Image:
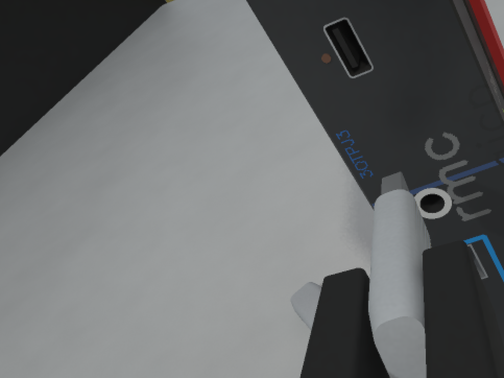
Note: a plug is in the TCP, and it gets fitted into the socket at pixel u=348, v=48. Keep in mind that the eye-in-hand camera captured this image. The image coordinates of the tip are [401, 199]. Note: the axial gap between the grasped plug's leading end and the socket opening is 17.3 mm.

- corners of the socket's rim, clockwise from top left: [324, 27], [346, 18], [372, 68], [351, 77]
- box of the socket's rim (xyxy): [324, 18, 372, 77]
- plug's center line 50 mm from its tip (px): [407, 338]
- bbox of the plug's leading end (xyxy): [381, 170, 420, 226]
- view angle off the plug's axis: 23°
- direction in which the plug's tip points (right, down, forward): [-0.03, -0.31, 0.95]
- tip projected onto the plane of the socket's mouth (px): [401, 153]
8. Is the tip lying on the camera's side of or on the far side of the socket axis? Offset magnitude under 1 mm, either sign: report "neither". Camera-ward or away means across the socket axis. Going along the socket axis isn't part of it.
far side
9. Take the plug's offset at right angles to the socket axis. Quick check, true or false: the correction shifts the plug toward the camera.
True
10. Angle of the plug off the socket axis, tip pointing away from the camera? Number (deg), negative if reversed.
16
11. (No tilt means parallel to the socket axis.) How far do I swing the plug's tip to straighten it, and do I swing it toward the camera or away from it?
16°, toward the camera
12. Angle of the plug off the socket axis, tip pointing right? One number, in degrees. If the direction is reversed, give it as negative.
0
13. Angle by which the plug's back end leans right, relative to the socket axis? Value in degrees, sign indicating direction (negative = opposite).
0
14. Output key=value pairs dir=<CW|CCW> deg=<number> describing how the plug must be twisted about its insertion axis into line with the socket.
dir=CCW deg=4
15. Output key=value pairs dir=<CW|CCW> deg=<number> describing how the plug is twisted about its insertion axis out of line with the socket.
dir=CW deg=4
